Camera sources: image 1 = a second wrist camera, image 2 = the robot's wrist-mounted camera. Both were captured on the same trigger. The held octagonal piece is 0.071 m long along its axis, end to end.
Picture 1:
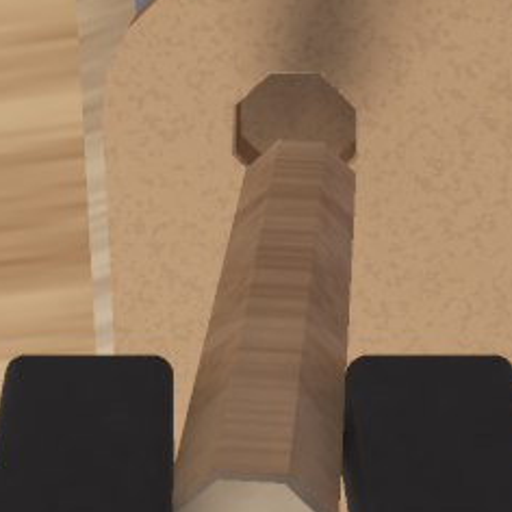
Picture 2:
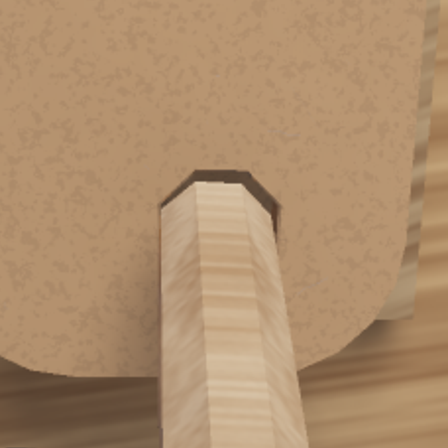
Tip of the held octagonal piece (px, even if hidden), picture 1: (300, 191)
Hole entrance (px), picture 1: (295, 132)
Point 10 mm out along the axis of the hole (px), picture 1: (286, 167)
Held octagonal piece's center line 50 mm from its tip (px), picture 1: (269, 407)
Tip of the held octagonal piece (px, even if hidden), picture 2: (214, 231)
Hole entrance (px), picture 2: (218, 228)
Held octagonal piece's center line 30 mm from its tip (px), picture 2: (226, 383)
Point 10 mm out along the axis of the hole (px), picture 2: (226, 264)
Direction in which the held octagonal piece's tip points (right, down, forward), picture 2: [-0.05, -0.36, 0.93]
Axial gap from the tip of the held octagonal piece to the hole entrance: 0.0087 m
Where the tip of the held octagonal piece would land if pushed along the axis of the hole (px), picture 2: (208, 201)
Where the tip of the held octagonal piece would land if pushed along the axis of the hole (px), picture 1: (307, 159)

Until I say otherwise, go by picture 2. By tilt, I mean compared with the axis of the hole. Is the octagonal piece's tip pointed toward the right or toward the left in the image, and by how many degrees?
Toward the right, 3°

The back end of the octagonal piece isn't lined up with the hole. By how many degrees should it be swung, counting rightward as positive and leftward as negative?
+3°

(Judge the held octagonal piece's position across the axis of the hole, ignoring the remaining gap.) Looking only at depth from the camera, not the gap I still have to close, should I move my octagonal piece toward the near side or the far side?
Toward the far side.

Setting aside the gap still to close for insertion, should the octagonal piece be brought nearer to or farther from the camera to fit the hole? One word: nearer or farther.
farther

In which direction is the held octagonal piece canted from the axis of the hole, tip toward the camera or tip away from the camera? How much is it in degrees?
Toward, 3 degrees

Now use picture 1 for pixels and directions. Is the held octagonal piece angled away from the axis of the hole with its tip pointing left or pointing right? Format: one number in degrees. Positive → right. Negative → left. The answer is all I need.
-1
